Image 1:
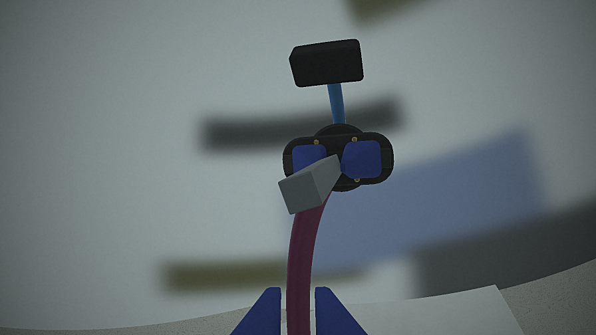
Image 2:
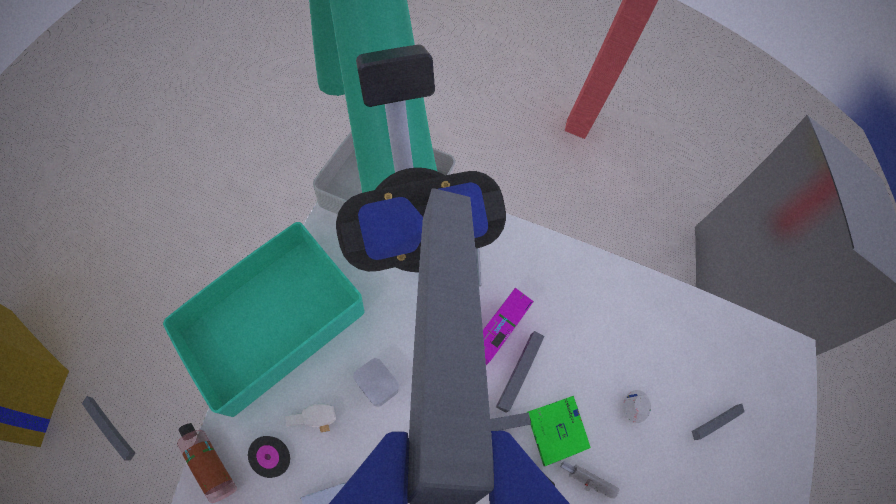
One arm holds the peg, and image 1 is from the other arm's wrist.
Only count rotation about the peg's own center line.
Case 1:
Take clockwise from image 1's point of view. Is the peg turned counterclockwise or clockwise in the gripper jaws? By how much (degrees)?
Counterclockwise, 16 deg
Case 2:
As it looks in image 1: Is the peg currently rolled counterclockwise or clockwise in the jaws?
Counterclockwise
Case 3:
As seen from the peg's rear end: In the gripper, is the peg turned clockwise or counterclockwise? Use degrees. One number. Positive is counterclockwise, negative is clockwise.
-16
